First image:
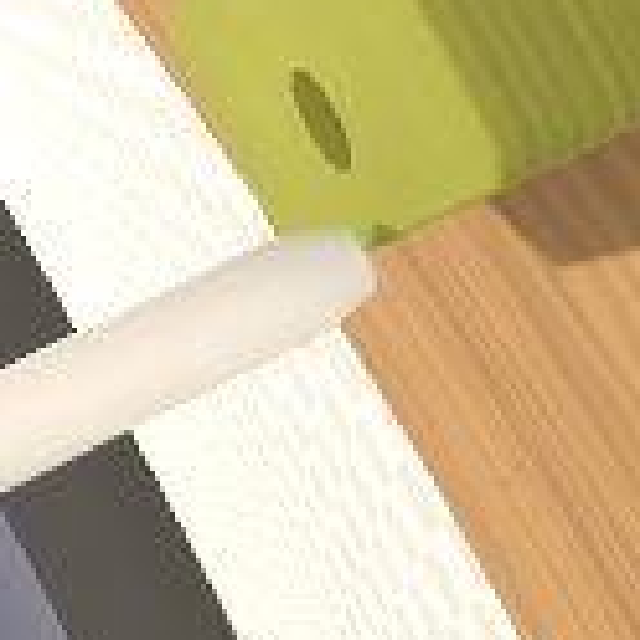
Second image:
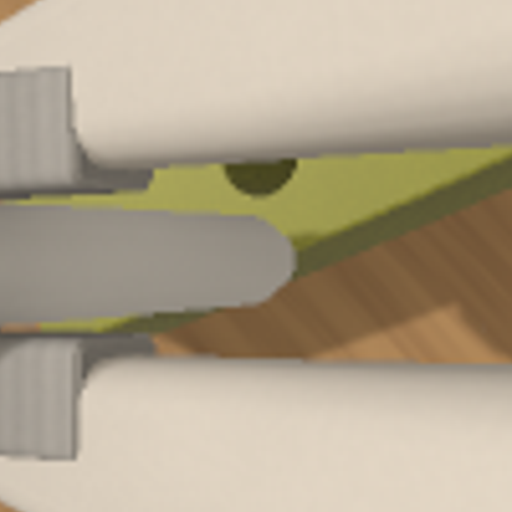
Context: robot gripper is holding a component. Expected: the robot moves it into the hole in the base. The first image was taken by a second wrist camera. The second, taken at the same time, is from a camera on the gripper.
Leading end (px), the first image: (356, 259)
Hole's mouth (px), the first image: (321, 120)
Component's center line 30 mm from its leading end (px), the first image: (83, 390)
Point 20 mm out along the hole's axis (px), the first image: (139, 207)
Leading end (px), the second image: (269, 259)
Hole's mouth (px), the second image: (258, 152)
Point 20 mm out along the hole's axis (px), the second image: (179, 143)
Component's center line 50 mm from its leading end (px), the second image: (26, 264)
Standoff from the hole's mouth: 2.7 mm
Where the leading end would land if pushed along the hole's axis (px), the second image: (279, 259)
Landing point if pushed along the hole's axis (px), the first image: (380, 247)

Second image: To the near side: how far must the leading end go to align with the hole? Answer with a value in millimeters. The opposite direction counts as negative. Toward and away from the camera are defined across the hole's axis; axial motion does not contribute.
-3.3

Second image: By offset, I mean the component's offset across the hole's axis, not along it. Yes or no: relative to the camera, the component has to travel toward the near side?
No

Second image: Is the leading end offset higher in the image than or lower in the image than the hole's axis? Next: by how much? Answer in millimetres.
Lower, 13.2 mm

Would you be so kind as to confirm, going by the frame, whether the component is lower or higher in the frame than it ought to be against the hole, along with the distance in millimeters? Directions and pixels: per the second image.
Lower, 13.2 mm

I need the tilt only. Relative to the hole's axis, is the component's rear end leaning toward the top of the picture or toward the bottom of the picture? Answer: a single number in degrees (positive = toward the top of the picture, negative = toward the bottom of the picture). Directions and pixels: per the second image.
1
